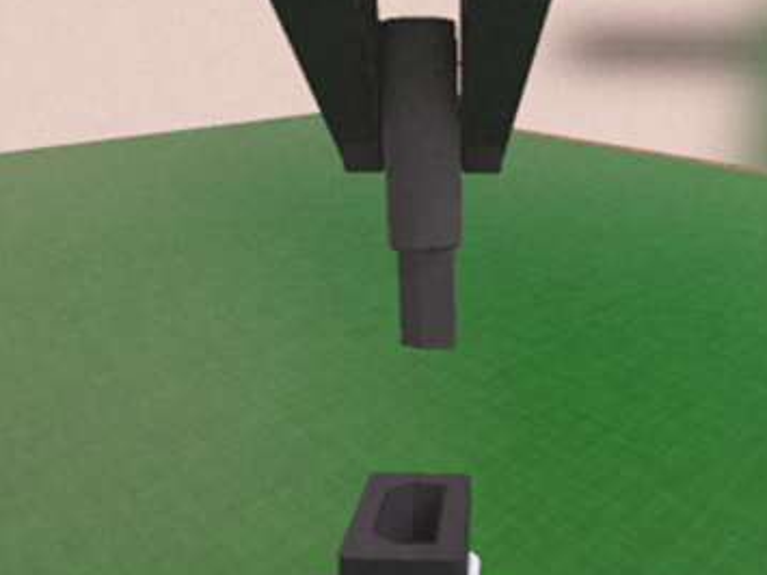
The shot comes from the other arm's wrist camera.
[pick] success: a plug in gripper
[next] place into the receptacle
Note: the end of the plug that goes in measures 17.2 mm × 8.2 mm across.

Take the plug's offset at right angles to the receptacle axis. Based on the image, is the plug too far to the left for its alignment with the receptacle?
No
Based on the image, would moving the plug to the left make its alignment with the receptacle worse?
No
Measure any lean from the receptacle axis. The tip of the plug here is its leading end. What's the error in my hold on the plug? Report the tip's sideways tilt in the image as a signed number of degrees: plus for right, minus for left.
1.6°
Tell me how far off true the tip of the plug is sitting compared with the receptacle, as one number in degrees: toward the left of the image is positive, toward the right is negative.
-1.6°
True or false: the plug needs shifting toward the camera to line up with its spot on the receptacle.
True
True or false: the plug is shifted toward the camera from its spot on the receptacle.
False
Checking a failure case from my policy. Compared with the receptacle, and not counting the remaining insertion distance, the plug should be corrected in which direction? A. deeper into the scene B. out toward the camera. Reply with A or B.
B
